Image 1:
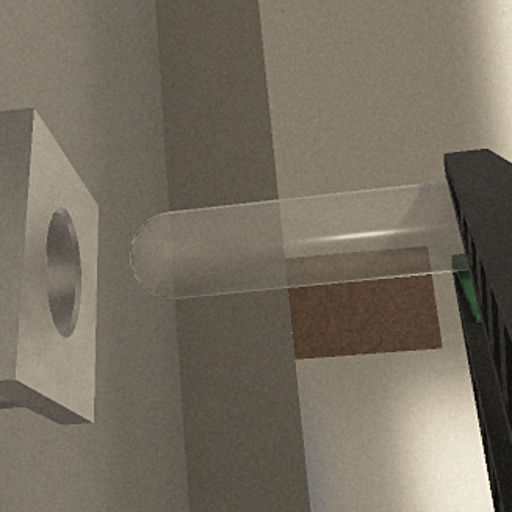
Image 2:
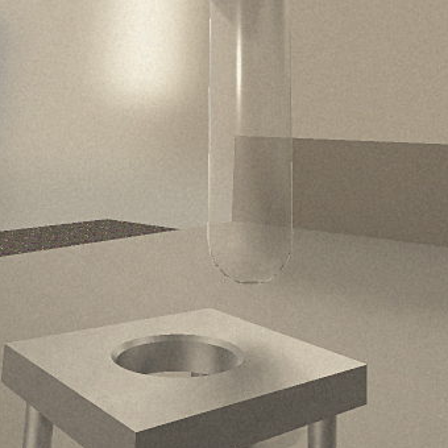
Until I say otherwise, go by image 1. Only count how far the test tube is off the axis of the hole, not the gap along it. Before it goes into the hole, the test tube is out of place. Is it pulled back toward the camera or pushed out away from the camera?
Pushed out
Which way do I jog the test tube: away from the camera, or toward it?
toward
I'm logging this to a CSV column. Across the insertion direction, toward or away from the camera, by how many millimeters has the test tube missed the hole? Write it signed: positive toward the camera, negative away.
-26.9
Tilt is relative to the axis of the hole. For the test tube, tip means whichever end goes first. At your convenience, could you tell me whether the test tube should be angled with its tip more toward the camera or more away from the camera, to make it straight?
Toward
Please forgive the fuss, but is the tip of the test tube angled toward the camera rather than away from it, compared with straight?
No
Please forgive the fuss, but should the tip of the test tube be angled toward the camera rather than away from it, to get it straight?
Yes
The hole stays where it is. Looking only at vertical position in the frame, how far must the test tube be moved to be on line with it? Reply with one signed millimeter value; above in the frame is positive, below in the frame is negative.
-1.2 mm
